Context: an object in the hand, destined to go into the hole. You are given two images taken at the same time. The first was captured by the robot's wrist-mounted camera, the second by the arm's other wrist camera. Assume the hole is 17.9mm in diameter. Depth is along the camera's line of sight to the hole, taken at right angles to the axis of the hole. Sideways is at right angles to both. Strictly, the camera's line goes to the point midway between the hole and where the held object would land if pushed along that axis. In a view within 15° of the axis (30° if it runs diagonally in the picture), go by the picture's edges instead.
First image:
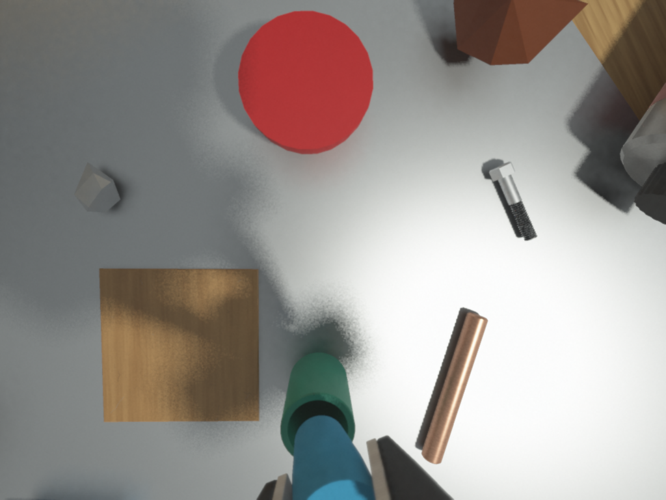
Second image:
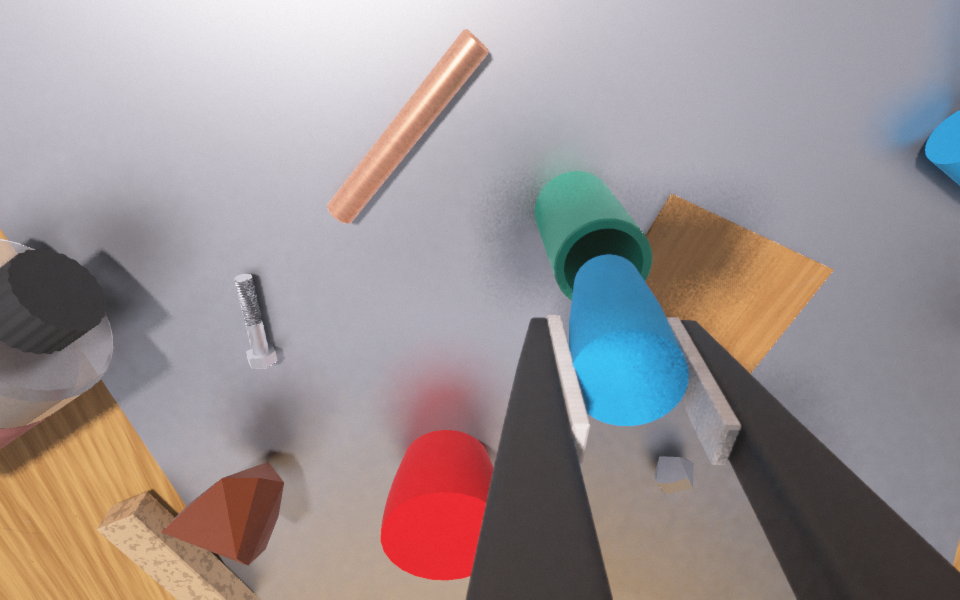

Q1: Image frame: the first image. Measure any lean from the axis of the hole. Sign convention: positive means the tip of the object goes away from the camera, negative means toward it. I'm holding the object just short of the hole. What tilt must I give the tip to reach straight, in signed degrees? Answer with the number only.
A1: -2

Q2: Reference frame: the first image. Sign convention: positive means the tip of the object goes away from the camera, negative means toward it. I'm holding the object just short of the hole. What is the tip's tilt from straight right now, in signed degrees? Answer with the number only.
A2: 2

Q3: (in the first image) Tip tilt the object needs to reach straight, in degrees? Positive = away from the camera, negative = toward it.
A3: -2°

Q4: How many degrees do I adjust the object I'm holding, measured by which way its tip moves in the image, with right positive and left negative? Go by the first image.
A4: 7°

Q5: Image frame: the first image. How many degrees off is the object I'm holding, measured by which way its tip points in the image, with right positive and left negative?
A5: -7°

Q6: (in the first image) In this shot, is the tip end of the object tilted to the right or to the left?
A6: It's tilted to the left.

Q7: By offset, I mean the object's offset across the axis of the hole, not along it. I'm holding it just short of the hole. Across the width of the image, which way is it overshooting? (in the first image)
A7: To the right.

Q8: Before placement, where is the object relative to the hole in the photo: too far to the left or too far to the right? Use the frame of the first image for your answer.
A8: It's too far to the right.

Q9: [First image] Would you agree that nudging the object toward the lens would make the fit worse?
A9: Yes

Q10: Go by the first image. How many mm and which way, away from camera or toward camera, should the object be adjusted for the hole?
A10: 1.1 mm away from the camera.
